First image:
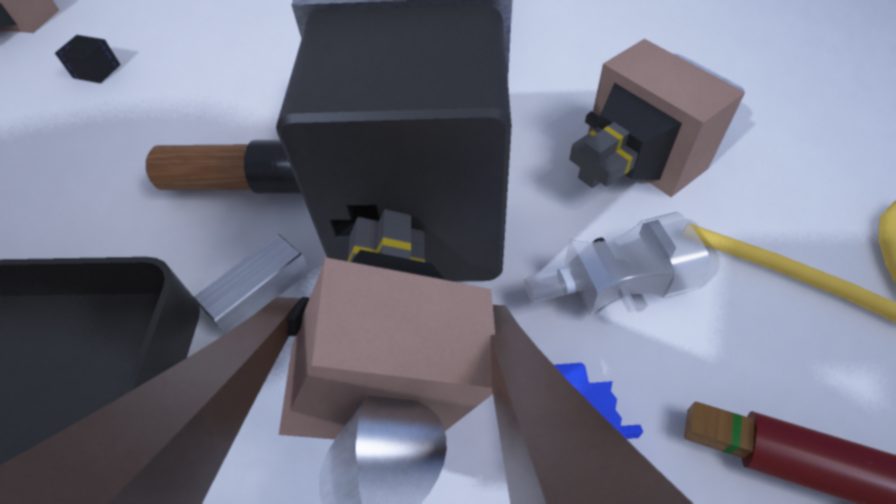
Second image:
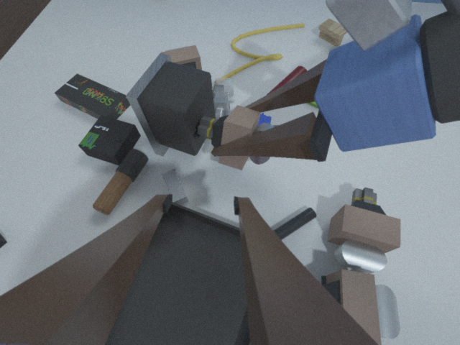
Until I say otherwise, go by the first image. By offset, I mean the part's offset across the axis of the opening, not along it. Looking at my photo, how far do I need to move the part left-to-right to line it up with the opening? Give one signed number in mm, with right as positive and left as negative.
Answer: -5.9 mm
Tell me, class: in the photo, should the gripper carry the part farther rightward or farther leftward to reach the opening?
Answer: It should carry it farther leftward.
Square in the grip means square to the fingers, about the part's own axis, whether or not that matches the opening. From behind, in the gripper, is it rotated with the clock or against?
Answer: with
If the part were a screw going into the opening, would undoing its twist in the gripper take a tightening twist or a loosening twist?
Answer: It would take a loosening twist of 19.1 degrees.
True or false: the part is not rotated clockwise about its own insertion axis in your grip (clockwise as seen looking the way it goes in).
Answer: False
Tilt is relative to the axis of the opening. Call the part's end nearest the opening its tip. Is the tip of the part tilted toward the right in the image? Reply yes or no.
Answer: no
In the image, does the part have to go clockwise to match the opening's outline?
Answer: No.
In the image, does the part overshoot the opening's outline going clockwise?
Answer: Yes.
